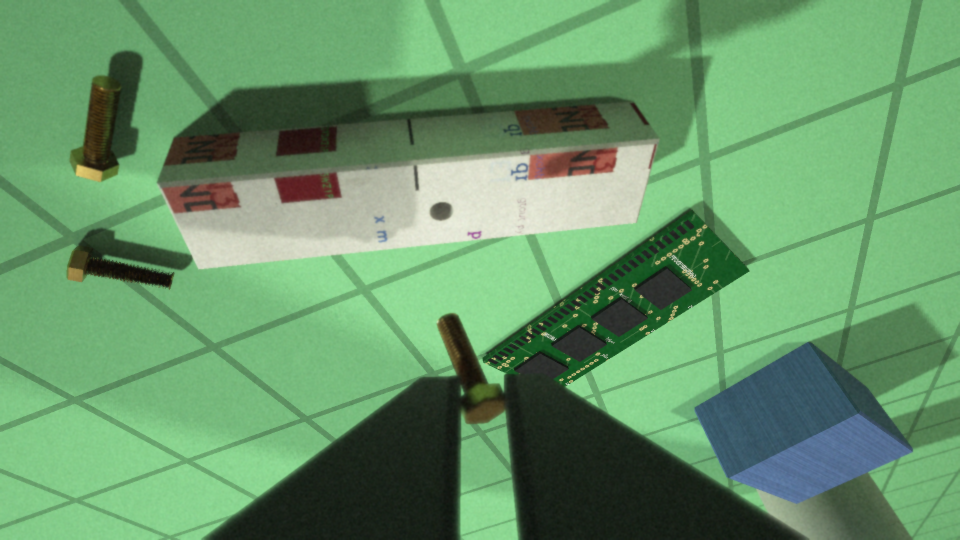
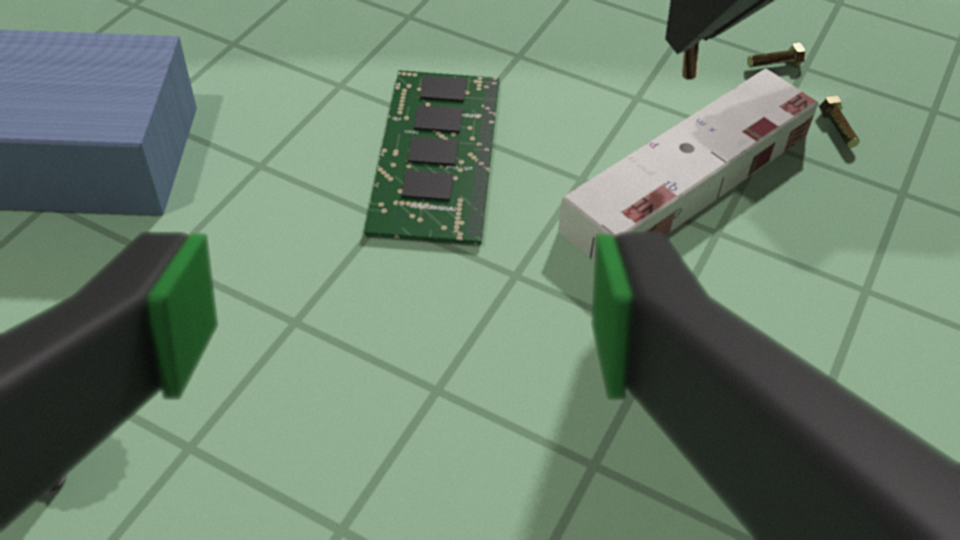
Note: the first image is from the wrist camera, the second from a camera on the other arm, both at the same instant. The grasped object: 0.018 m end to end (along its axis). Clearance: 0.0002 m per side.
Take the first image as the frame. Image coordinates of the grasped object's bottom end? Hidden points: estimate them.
(447, 320)
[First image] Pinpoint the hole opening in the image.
(441, 211)
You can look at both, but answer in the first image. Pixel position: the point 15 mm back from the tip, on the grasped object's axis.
(479, 395)
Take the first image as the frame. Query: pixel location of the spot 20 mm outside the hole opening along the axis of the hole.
(456, 291)
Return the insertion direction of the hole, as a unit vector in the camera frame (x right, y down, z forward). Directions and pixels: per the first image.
[-0.16, -0.70, 0.69]
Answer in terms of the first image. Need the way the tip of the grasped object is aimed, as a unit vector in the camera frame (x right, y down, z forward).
[-0.35, -0.67, 0.65]
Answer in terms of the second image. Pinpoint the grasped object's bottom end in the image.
(689, 75)
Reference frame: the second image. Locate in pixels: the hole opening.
(686, 148)
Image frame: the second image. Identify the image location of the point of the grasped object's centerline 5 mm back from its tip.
(690, 61)
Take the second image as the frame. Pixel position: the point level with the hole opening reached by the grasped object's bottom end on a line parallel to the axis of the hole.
(675, 134)
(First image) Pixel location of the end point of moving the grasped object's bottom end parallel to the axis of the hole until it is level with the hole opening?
(433, 235)
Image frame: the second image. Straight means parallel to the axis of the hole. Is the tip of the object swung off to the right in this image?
Yes.
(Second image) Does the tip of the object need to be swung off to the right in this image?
No.
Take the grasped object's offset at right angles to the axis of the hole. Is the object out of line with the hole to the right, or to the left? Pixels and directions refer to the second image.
left
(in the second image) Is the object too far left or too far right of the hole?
left
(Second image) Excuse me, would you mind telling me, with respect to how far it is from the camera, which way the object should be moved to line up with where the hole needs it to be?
Nearer the camera
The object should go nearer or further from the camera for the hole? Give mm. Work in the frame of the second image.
Nearer, 4.5 mm.
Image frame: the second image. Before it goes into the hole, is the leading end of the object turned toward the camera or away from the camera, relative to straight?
away
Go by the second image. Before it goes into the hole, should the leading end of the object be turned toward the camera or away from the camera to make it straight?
toward
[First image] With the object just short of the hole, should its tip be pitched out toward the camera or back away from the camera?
Back away from the camera
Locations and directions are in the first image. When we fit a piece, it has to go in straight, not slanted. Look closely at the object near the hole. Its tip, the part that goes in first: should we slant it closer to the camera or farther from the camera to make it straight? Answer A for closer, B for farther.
B
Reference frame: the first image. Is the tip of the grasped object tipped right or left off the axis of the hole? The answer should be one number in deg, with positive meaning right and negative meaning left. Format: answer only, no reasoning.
-11
